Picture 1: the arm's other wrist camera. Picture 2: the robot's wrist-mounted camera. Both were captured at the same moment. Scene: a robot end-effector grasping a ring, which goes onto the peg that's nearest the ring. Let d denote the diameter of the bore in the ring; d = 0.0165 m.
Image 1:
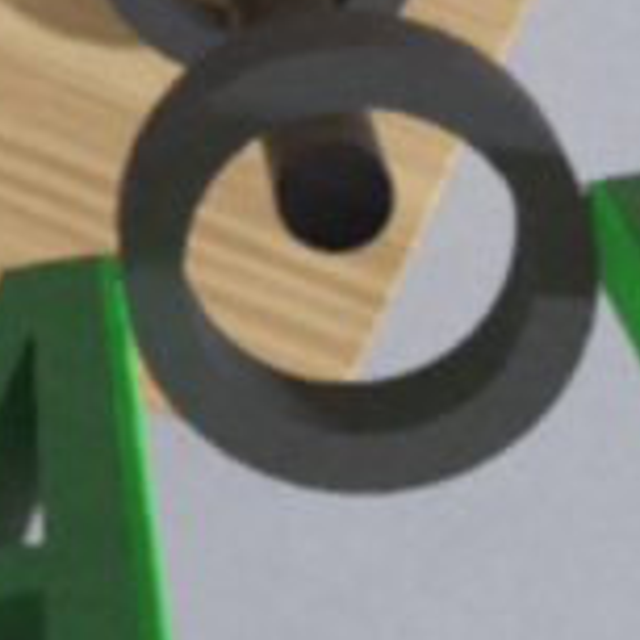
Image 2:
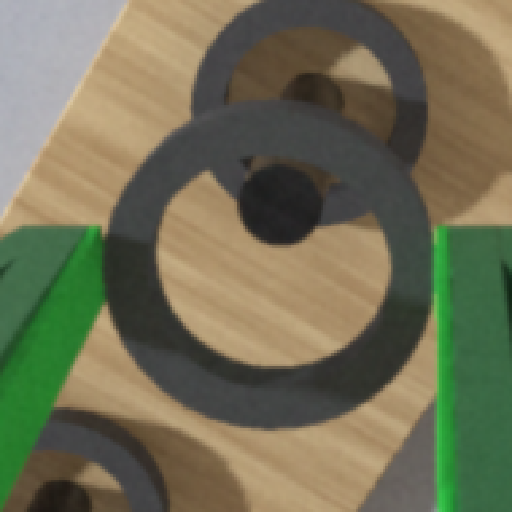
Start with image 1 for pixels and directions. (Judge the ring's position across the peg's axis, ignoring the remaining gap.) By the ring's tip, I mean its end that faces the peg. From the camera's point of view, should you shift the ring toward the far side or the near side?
The far side
